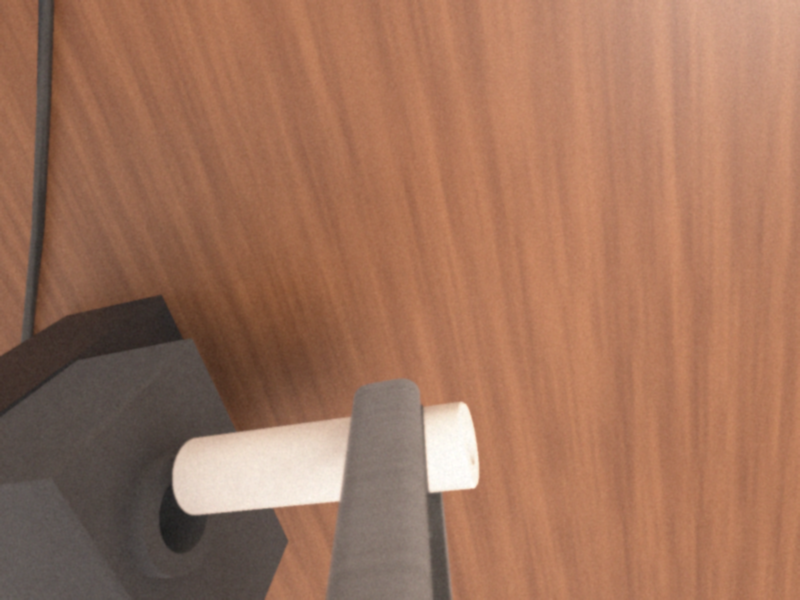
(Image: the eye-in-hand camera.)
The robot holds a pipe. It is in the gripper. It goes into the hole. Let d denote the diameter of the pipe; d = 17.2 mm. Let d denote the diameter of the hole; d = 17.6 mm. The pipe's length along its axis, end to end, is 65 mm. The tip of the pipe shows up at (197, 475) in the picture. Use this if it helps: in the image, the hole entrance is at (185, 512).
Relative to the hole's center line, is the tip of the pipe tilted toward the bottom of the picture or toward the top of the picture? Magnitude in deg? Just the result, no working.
0 deg
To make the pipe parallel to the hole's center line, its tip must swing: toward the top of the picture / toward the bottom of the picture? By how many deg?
0 deg
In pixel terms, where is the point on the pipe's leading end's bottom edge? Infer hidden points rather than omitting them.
(197, 514)
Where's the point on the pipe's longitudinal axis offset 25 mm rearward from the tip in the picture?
(293, 464)
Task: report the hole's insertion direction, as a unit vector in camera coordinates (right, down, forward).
[-0.95, 0.18, 0.24]
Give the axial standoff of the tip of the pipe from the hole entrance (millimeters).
4.5 mm
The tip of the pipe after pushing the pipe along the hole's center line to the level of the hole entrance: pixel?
(181, 477)
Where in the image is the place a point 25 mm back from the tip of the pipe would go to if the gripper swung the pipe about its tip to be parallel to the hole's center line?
(293, 464)
